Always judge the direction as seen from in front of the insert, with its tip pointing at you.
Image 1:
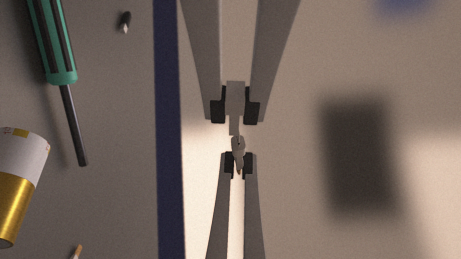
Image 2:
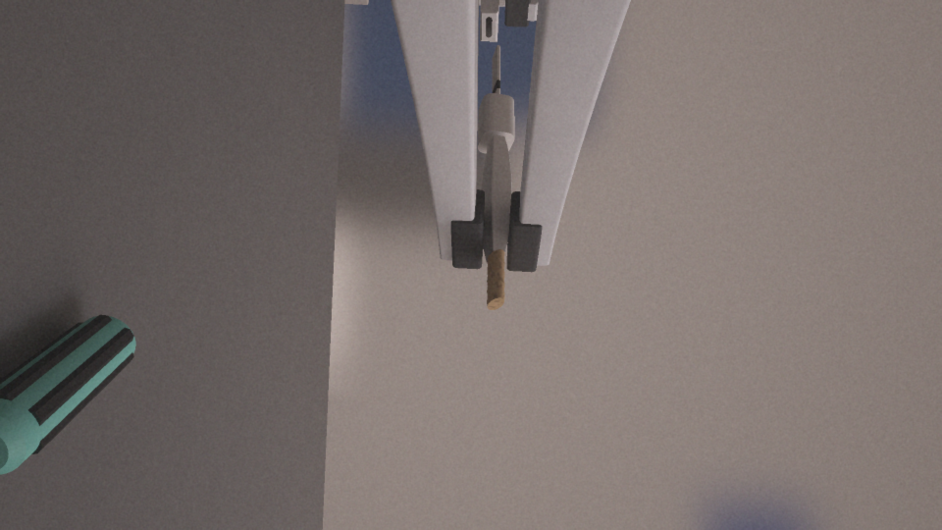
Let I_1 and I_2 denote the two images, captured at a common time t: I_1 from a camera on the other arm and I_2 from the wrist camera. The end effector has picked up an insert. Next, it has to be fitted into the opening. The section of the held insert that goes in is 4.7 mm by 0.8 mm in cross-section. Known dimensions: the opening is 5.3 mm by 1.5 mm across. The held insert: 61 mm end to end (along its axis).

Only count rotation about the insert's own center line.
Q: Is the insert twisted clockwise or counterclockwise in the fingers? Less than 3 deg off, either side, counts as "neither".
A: Counterclockwise

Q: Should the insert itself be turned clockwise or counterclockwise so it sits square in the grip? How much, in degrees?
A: Clockwise, 14 deg

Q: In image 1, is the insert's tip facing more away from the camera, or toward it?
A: Toward
